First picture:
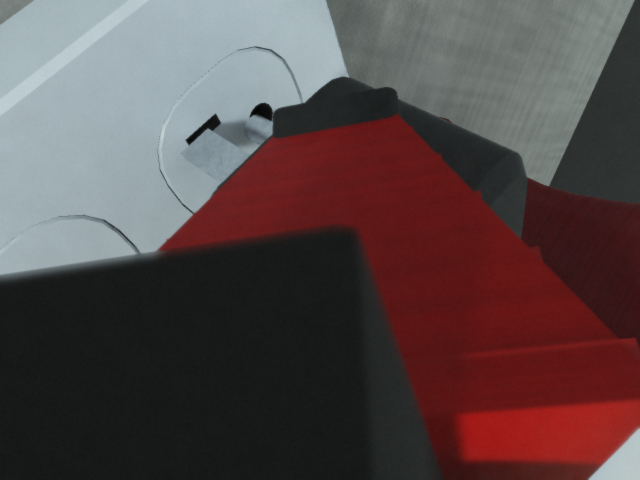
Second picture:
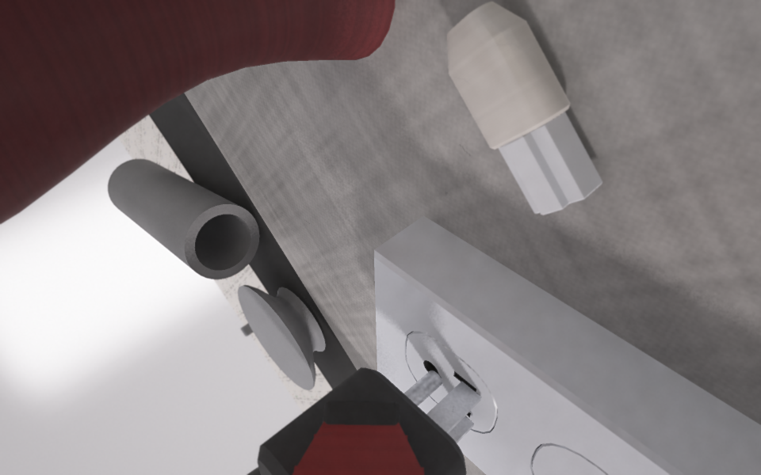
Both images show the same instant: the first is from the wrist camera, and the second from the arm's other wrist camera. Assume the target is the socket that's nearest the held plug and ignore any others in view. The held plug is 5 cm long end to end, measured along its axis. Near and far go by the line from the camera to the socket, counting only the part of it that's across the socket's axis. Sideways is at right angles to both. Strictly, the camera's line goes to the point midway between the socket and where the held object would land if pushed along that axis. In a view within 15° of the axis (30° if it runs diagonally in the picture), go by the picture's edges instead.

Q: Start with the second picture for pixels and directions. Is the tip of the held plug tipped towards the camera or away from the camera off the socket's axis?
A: away
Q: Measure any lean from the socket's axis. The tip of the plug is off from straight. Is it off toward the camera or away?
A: away
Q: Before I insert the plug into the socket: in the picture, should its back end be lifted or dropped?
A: Dropped
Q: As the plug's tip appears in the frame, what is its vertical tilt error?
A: Tip tilted down
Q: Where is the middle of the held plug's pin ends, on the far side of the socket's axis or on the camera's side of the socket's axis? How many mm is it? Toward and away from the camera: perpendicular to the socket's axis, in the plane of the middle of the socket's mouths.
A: camera's side, 0.5 mm
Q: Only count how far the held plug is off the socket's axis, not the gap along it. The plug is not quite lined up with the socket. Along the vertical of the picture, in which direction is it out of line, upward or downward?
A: Downward
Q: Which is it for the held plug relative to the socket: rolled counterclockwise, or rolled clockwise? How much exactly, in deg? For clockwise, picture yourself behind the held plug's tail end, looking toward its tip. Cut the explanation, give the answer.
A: counterclockwise, 1°
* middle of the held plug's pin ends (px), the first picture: [230, 147]
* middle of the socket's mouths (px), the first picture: [238, 137]
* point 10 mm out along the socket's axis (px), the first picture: [273, 157]
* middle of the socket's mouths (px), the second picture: [447, 382]
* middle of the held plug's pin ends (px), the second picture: [453, 390]
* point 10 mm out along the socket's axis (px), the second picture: [422, 406]
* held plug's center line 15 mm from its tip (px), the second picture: [414, 426]
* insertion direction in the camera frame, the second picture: [0.72, -0.48, 0.50]
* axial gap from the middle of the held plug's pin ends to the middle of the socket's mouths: 0.6 mm
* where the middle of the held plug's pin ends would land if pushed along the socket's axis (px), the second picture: [454, 389]
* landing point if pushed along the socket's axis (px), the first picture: [228, 145]
